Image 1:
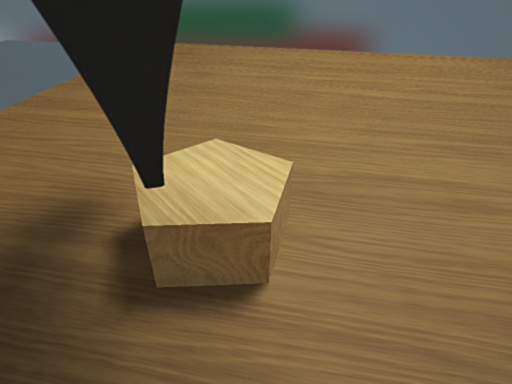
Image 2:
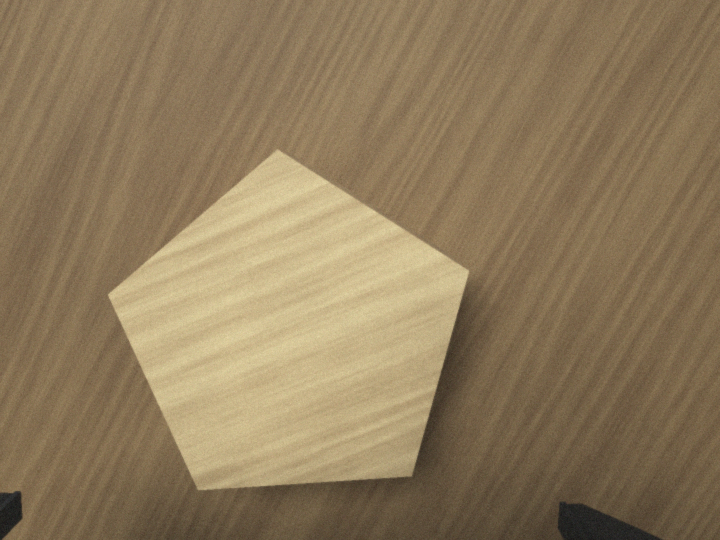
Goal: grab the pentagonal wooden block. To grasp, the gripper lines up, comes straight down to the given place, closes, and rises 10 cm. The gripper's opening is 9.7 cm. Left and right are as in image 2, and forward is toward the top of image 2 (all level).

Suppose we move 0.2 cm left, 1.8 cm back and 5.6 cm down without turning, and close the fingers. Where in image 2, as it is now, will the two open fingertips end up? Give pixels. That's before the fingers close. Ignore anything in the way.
(124, 465) and (486, 473)

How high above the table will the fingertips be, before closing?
1.3 cm

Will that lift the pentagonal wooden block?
No
